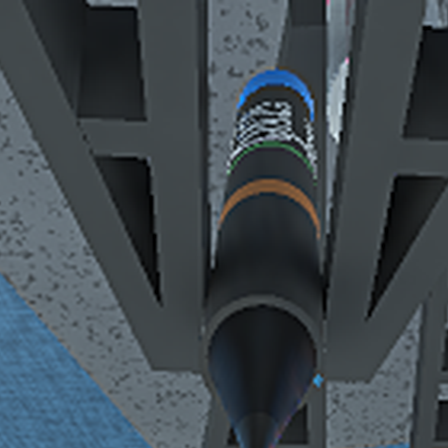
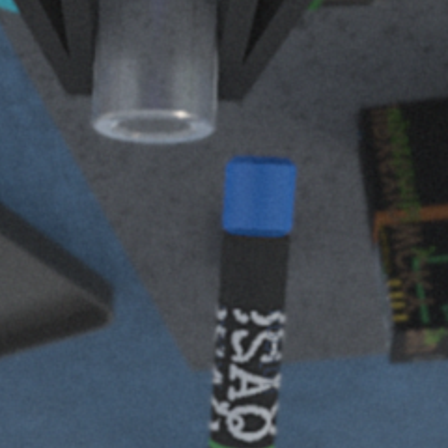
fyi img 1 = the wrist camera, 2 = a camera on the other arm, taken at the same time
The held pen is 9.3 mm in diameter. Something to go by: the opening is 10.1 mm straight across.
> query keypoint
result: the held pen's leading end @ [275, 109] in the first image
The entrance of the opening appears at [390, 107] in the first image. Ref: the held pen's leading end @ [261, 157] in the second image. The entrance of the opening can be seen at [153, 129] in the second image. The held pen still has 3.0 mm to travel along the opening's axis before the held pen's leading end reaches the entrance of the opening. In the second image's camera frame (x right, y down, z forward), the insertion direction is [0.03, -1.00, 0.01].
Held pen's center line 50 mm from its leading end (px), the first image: [269, 219]
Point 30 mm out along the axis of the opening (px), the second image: [146, 354]
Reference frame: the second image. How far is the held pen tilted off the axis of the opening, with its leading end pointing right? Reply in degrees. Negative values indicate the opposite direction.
1
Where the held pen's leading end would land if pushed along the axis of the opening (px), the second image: [262, 135]
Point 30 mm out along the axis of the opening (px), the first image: [402, 215]
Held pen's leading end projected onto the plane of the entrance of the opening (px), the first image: [275, 99]
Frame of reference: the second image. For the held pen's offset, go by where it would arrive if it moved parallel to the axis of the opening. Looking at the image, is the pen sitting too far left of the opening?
No
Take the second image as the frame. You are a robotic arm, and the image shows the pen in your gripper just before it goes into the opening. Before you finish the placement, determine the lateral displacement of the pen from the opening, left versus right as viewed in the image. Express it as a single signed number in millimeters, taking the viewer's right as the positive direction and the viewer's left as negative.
+14.6 mm
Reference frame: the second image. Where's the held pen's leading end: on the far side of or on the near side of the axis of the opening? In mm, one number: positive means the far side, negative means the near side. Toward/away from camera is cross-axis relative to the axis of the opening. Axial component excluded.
2.5
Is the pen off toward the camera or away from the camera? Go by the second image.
away from the camera
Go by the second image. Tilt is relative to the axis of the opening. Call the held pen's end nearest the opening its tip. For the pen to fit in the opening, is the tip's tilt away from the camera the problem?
No
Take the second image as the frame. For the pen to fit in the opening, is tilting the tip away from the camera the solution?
Yes
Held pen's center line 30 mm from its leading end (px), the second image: [246, 372]
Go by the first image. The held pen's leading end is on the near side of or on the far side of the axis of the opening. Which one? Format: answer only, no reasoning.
Near side
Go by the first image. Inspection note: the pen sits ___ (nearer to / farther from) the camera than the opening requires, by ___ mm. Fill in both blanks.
Nearer to, 1.9 mm
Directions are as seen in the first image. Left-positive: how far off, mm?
14.6 mm
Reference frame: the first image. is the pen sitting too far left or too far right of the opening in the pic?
too far left
